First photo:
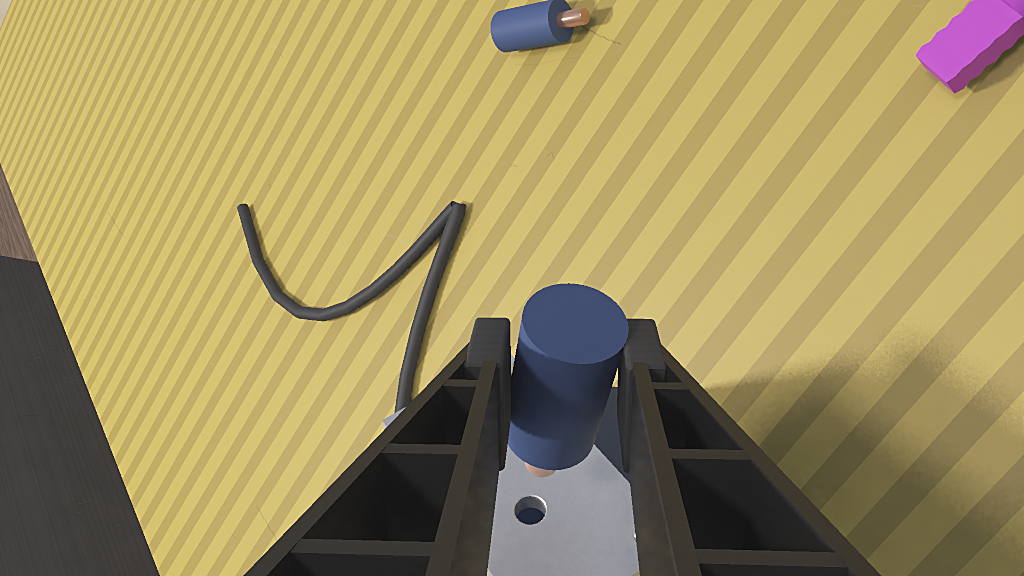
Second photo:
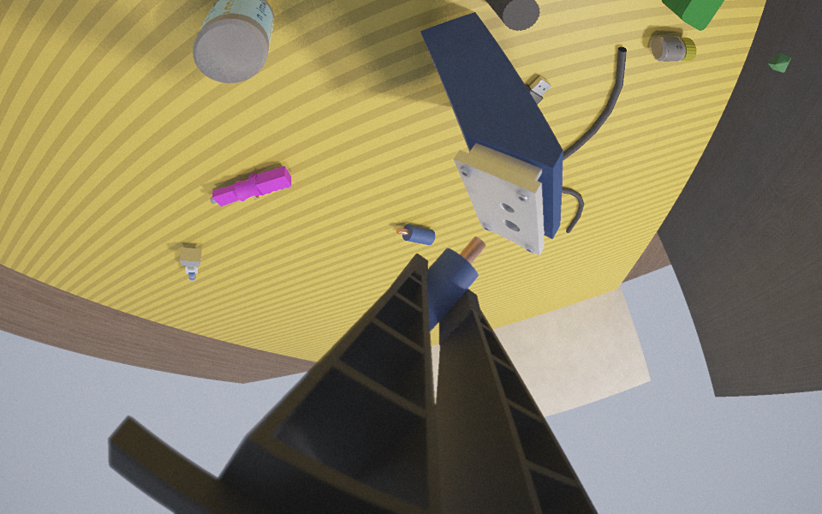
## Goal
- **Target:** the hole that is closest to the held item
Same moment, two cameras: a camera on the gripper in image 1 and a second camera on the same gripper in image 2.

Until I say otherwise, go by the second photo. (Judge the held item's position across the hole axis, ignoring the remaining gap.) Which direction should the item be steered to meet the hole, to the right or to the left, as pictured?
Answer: It should be steered to the right.

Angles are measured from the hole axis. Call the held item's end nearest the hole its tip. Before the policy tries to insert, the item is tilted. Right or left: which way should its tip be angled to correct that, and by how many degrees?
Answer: Left, 7.9 degrees

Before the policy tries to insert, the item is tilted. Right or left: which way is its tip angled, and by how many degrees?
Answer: Right, 7.9 degrees

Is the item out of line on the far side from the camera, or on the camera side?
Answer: On the camera side, 1.9 mm.

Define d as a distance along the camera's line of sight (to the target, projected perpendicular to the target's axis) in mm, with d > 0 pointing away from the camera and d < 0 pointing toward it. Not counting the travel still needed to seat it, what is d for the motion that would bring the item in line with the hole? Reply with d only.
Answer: 1.9

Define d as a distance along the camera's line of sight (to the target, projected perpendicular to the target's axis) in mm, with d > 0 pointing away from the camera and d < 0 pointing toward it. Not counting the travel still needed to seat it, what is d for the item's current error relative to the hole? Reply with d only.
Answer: -1.9

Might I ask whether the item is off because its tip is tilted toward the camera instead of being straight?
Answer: No
